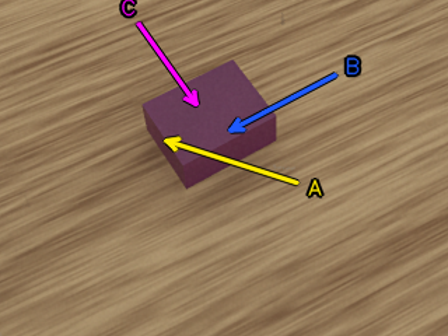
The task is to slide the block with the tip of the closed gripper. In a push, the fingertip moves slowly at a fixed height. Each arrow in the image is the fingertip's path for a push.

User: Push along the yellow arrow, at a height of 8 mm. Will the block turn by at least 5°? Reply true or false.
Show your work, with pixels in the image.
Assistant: The push goes from [296, 182] to [166, 140].
In the image, it goes mostly left.
The center of mass is at [210, 122].
The push's line passes below the center of mass.
Pushing left, below the center of mass, turns it clockwise.
Answer: true
